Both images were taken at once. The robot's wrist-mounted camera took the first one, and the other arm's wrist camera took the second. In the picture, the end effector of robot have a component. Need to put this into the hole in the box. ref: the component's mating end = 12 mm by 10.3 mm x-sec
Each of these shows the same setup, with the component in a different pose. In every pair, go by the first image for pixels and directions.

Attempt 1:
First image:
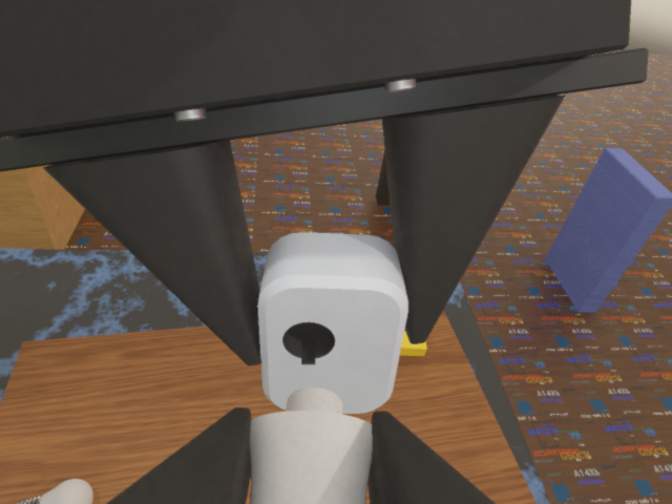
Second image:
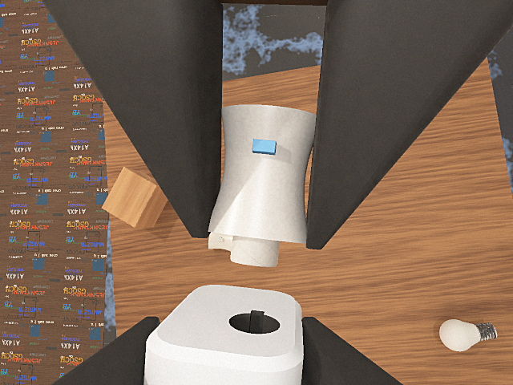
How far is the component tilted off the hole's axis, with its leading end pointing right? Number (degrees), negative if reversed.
2
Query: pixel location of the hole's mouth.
(308, 341)

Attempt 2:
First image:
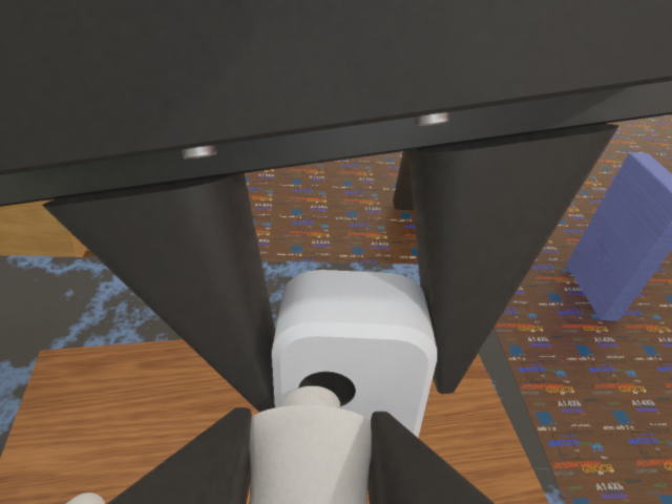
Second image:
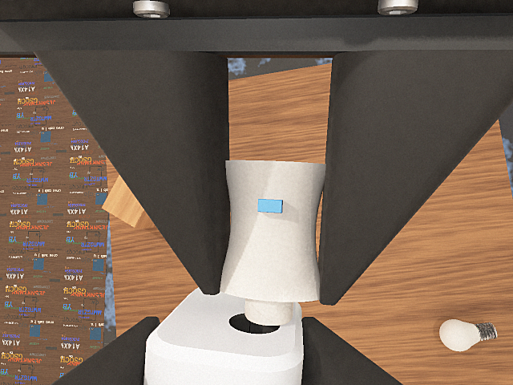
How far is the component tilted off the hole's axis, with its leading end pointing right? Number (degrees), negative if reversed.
-2
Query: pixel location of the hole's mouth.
(327, 390)

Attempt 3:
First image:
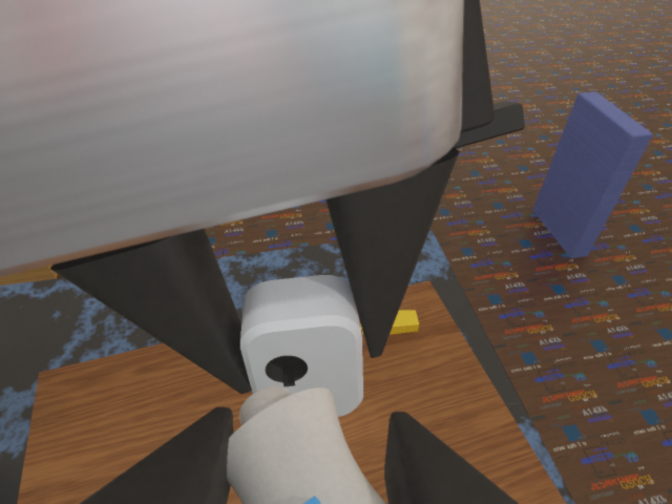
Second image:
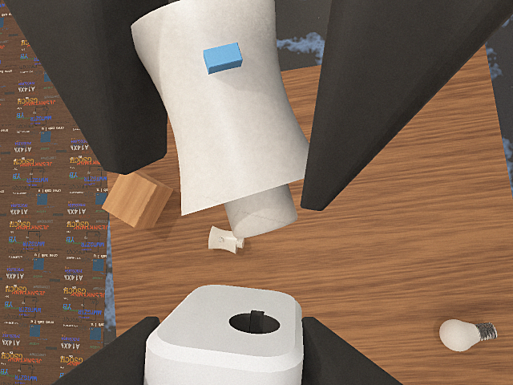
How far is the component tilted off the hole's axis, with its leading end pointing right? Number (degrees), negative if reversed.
-21
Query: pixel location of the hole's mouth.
(286, 369)

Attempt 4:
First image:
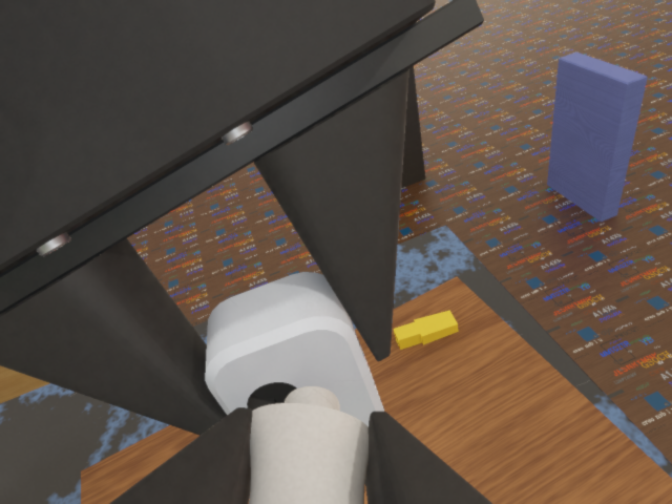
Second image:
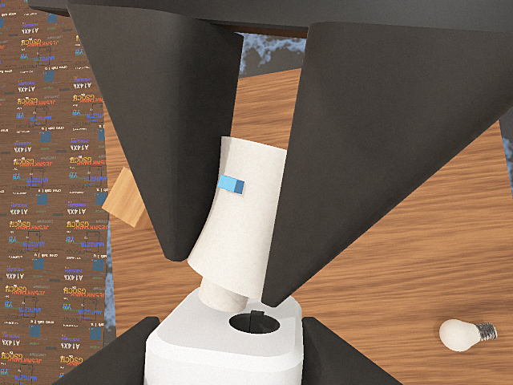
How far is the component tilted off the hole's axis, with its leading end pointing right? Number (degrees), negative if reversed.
11
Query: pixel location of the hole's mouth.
(274, 401)
